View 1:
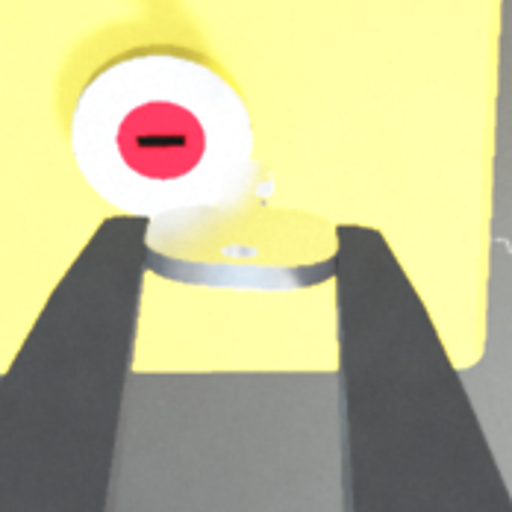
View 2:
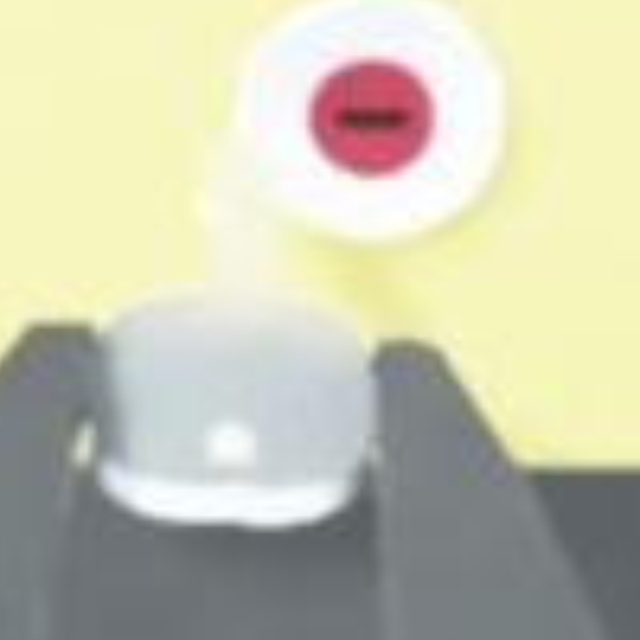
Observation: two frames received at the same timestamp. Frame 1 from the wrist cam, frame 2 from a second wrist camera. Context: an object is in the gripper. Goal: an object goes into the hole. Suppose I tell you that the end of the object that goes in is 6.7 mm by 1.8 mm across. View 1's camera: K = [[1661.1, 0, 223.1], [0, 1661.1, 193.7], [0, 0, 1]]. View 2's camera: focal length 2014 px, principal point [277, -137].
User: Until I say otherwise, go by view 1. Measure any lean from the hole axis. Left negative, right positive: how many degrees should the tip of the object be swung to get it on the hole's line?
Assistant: -1.9°
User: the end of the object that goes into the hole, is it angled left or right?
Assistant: right
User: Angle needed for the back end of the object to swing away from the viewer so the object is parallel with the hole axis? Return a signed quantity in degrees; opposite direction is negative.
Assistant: +12.1
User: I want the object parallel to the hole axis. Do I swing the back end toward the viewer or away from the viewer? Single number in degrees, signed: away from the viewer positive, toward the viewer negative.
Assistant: +12.1
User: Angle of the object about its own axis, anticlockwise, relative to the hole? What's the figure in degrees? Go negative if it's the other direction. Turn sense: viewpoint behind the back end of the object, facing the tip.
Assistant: -3.9
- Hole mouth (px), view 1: [161, 141]
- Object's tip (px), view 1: [250, 167]
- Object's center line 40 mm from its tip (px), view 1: [238, 267]
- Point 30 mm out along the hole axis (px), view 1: [145, 254]
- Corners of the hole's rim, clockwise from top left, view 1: [135, 134], [186, 133], [186, 147], [136, 148]
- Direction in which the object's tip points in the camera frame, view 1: [0.05, -0.29, 0.96]
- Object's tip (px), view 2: [238, 144]
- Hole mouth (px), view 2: [372, 119]
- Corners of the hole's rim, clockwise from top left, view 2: [334, 108], [409, 108], [408, 129], [334, 129]
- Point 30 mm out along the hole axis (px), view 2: [385, 269]
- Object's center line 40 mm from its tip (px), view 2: [228, 472]
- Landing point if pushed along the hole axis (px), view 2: [240, 114]
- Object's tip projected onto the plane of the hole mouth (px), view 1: [251, 143]
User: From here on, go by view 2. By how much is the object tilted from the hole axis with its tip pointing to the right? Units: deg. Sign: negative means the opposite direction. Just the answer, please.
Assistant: -0.4
